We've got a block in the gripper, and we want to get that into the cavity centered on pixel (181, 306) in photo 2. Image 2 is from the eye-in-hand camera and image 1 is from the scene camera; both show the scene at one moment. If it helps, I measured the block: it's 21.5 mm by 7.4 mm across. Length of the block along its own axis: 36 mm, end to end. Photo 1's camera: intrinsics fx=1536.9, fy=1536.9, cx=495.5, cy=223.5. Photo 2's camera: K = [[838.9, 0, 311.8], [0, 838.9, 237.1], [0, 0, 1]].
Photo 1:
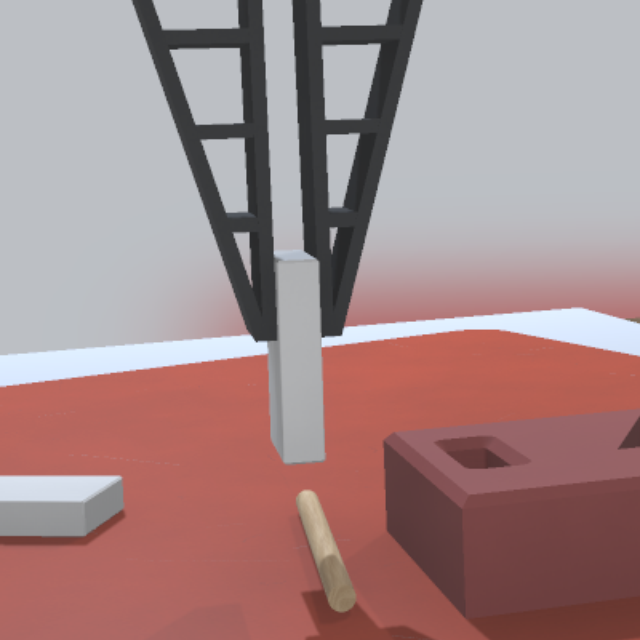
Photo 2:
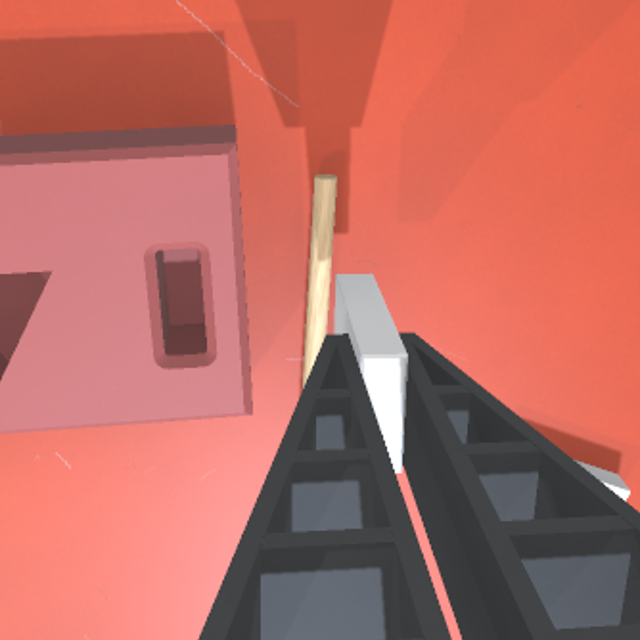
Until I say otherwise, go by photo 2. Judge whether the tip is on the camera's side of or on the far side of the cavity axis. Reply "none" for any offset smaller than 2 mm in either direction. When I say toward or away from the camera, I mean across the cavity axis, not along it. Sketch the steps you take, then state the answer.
Photo 2: tip at [352, 323], cavity at [181, 306]
Photo 1: tip at [297, 451], cavity at [481, 451]
Let g be the gap along the axis, d the offset away from photo 2's camera, and s the offset to the right in photo 2
s ≈ 33.3 mm
In photo 2 it looks -1.0 mm out along the axis: 0.39 g + 0.89 d - 0.23 s = -1.0
In photo 1 it looks 1.2 mm out along the axis: 0.98 g + 0.21 d - 0.07 s = 1.2
Solving: g = 2.2 mm, d = 6.5 mm
Answer: Far side

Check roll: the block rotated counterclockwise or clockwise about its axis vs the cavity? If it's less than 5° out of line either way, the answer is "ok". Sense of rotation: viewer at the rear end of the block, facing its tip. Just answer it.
ok

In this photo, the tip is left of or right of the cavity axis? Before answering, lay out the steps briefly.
Tip at [352, 323], cavity at [181, 306]
Gap along the axis ≈ 2.2 mm
Pushed straight in, it lands at [351, 319]
Its miss has a component of 167.5 px right
Scale that way ≈ 5.03 px/mm
Offset = 167.5 / 5.03 = 33.3 mm
Answer: Right
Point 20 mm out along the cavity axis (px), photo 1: [477, 345]
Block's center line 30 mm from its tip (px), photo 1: [291, 288]
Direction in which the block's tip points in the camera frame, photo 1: [0.02, 1.00, 0.07]
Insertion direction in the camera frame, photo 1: [0.03, 1.00, 0.07]
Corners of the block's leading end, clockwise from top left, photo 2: [337, 275], [370, 274], [367, 370], [335, 370]
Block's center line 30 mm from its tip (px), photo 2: [376, 397]
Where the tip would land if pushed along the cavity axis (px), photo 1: [297, 463]

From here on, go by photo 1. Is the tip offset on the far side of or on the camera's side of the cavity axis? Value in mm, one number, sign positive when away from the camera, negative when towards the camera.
-2.4

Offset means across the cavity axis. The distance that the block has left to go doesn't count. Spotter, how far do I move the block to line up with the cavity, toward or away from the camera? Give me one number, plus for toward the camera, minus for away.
-2.4 mm
